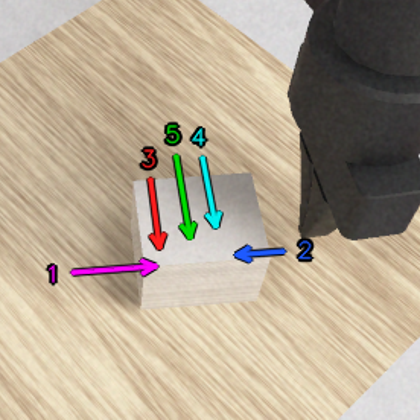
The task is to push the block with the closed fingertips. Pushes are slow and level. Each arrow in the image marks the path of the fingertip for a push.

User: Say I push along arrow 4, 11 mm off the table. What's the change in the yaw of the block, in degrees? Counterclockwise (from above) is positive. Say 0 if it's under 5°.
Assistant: -15
